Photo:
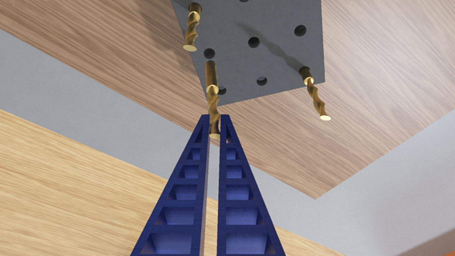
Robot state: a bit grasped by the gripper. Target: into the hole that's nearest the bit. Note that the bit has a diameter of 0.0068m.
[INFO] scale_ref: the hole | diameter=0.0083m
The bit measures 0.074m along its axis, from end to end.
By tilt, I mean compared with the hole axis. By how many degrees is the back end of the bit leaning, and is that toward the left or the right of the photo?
2.4°, toward the right.

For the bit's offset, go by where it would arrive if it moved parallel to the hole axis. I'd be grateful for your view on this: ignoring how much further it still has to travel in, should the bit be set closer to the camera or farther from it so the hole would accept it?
farther

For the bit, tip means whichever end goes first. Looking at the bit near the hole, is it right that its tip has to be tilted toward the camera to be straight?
Yes

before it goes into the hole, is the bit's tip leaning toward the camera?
no
